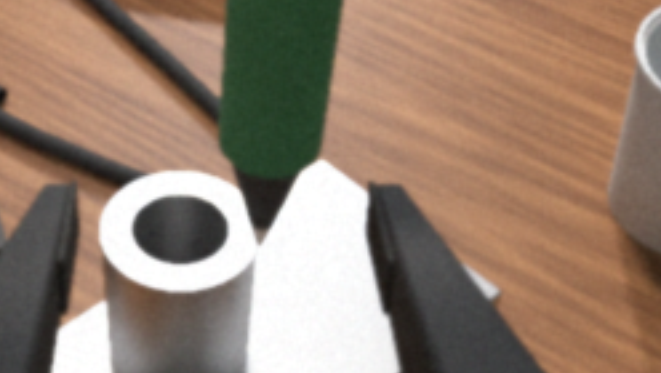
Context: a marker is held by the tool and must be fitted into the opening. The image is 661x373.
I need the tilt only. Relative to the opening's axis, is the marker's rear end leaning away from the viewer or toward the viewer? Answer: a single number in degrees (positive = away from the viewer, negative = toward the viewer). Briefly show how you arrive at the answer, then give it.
Leading end at (259, 243)
50 mm back along its center line: (279, 45)
If it were straight, that would be at (277, 42)
The difference has a component of 2.9 px toward the viewer
At about 3.73 px/mm, that's 2.9 / 3.73 = 0.8 mm
Its rear end leans asin(0.8 / 50) = 1° that way, so its leading end points away from the viewer
Answer: -1
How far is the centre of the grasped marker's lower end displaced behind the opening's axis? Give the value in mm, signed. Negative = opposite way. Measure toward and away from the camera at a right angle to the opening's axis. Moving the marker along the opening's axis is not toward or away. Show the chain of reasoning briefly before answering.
Leading end at (259, 243), opening at (180, 228)
Gap along the axis ≈ 4.3 mm
Pushed straight in, it lands at (258, 258)
Its miss has a component of 25.8 px toward the viewer
Scale that way ≈ 3.63 px/mm
Offset = 25.8 / 3.63 = 7.1 mm
Answer: -7.1
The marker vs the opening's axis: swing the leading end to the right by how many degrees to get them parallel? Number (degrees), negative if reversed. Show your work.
Leading end at (259, 243)
50 mm back along its center line: (279, 45)
If it were straight, that would be at (277, 42)
The difference has a component of 2.1 px to the right
At about 6.02 px/mm, that's 2.1 / 6.02 = 0.3 mm
Its rear end leans asin(0.3 / 50) = 0° that way
Answer: 0
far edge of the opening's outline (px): (183, 192)
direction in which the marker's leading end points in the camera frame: [-0.02, 0.67, 0.74]
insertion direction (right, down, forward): [-0.02, 0.68, 0.73]
